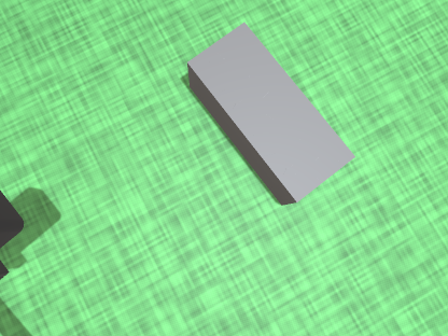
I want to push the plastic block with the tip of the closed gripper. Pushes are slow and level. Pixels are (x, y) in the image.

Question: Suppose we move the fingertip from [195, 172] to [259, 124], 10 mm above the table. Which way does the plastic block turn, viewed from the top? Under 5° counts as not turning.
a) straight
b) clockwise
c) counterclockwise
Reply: a
